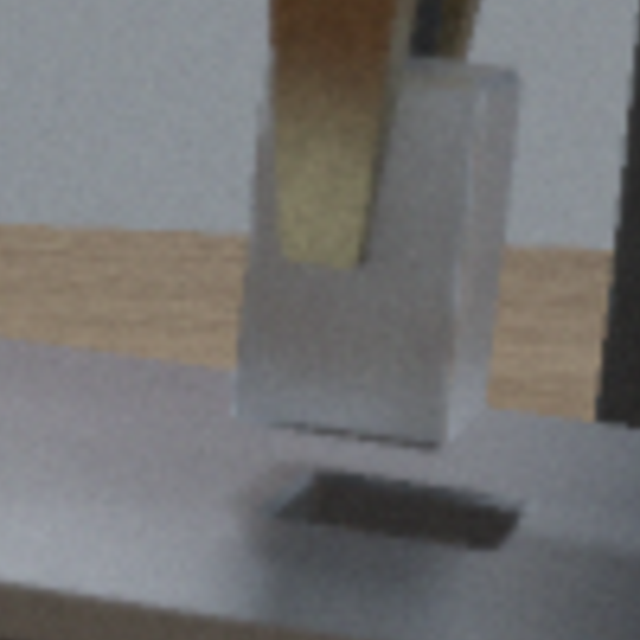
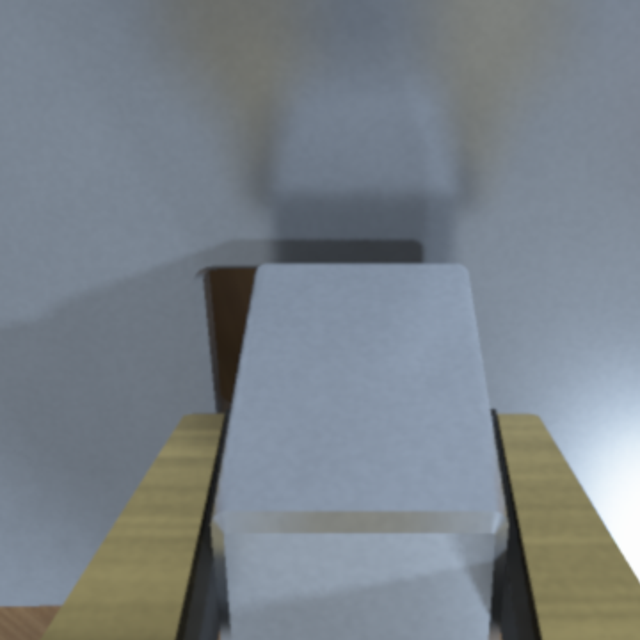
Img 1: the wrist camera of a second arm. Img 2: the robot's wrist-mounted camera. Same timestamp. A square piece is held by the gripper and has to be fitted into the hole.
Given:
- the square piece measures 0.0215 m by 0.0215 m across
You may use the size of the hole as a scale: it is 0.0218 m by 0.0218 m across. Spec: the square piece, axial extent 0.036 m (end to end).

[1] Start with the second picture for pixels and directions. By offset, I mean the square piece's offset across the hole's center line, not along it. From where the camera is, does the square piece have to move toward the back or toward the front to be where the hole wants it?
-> back
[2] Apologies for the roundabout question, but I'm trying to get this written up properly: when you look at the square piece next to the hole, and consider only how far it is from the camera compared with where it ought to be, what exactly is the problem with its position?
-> It's too close to the camera
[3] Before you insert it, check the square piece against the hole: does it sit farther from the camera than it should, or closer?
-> Closer
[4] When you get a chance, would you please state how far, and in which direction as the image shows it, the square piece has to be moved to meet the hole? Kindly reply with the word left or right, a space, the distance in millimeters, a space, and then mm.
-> left 6.3 mm
